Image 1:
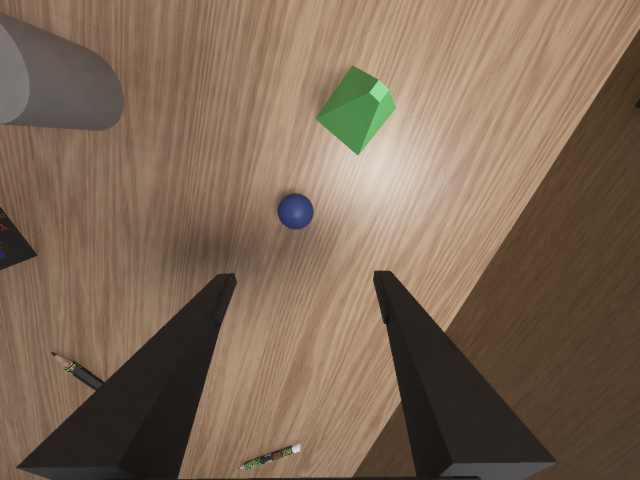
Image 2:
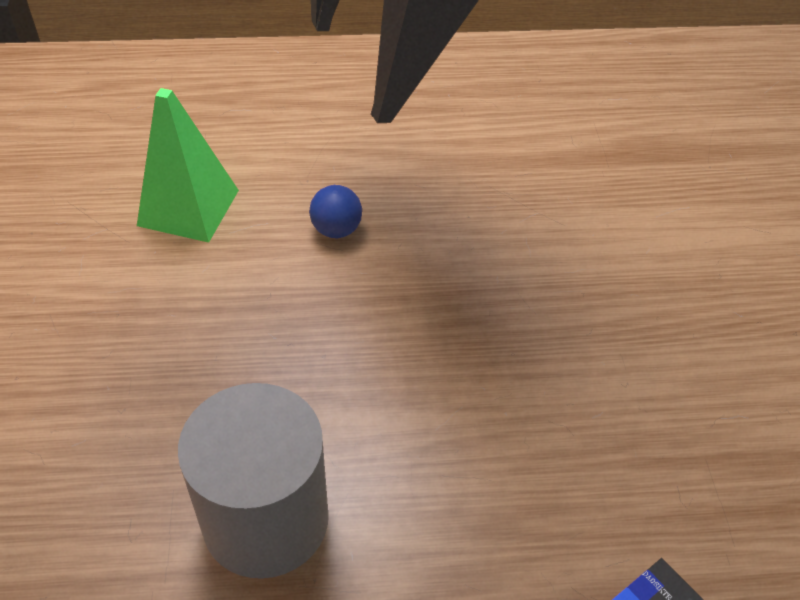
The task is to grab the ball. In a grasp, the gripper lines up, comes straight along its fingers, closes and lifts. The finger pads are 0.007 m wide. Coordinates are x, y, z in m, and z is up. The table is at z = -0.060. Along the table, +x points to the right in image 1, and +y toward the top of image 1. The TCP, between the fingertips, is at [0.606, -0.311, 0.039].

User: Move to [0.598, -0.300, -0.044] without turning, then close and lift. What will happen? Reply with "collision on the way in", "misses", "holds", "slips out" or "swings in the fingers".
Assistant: holds
